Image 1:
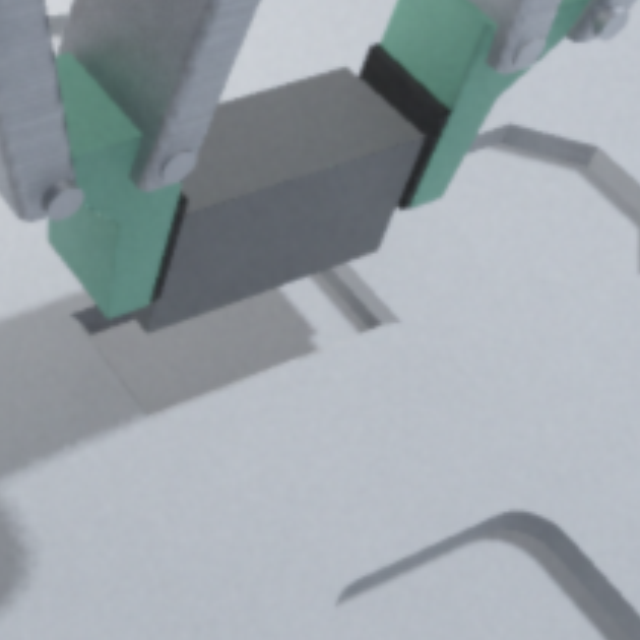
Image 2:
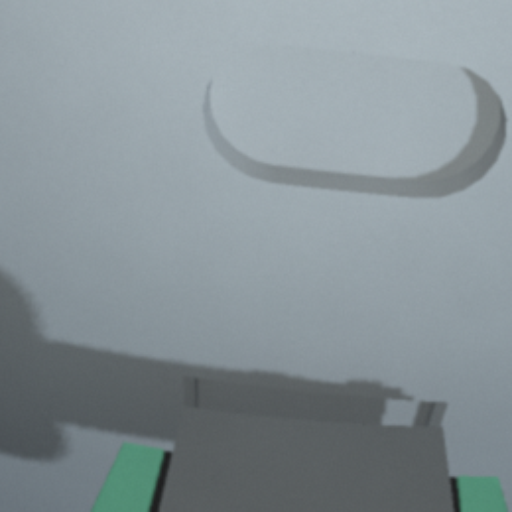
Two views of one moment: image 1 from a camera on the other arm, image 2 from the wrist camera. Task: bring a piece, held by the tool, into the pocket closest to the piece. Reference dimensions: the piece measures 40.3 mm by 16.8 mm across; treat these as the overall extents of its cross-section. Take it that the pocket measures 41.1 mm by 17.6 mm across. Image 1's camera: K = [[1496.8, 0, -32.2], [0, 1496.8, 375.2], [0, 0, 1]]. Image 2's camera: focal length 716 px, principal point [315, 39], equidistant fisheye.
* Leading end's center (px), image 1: [231, 253]
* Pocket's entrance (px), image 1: [237, 318]
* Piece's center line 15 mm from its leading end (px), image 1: [256, 171]
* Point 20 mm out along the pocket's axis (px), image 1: [273, 218]
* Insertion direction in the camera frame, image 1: [-0.10, 0.64, 0.76]
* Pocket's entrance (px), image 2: [310, 429]
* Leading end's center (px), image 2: [309, 451]
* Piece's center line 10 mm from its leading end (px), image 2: [306, 500]
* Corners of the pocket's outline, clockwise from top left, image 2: [193, 383], [437, 407], [417, 464], [194, 442]
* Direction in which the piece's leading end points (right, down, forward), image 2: [0.03, -0.33, 0.94]
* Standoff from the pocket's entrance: 9 mm
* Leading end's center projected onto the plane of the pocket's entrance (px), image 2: [312, 412]
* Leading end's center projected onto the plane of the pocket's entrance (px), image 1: [217, 294]
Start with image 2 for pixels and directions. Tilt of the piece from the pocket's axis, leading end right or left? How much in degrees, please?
1° left
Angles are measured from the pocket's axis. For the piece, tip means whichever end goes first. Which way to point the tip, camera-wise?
Toward the camera.
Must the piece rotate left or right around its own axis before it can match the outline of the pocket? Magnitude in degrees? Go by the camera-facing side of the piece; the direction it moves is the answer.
1° right
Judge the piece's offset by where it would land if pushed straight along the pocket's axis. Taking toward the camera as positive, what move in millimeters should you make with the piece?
-5 mm
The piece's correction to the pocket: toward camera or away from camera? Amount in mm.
Away from camera, 5 mm.
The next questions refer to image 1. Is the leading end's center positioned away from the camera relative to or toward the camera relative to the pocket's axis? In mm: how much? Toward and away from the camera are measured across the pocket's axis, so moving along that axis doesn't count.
3 mm away
